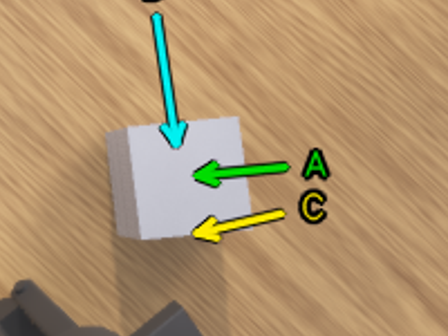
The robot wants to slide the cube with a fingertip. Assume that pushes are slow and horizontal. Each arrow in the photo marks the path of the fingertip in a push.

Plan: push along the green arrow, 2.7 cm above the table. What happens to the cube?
It slides along with almost no turn.
